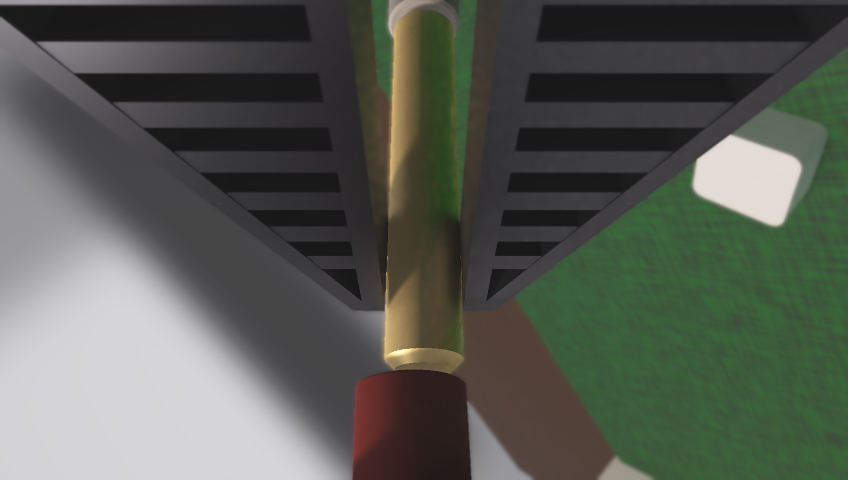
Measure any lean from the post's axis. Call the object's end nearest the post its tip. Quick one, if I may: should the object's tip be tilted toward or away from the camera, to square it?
Toward

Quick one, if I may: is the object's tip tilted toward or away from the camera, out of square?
Away

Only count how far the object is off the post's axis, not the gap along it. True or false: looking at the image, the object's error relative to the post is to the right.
False

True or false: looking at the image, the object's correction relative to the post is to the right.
True

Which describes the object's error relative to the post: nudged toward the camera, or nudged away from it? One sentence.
It's nudged away from the camera.
